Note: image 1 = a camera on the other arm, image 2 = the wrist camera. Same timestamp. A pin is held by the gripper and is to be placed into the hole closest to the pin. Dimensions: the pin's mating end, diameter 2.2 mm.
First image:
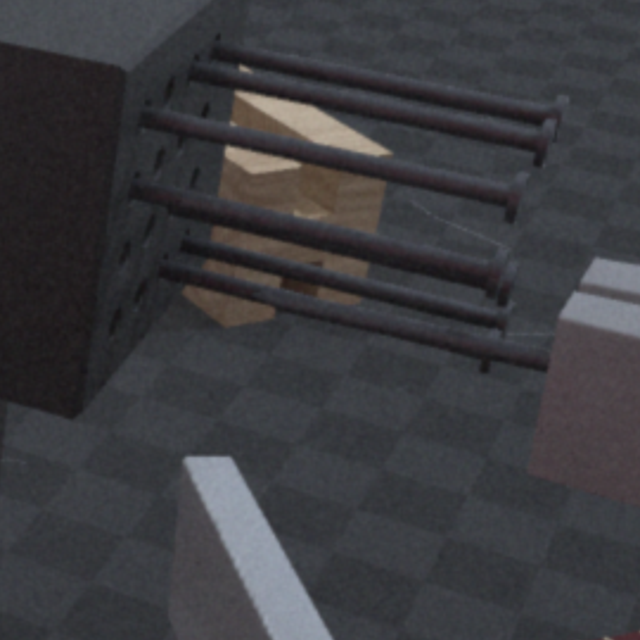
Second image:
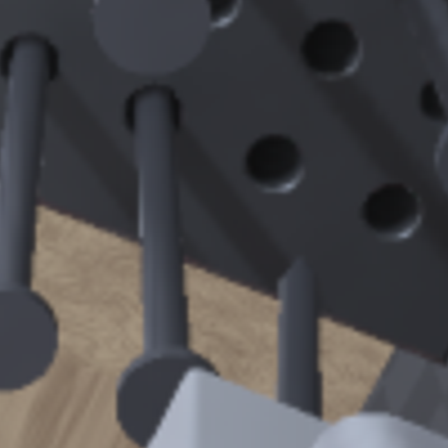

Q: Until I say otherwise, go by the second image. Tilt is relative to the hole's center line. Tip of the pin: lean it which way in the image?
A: Left
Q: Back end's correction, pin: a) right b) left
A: a
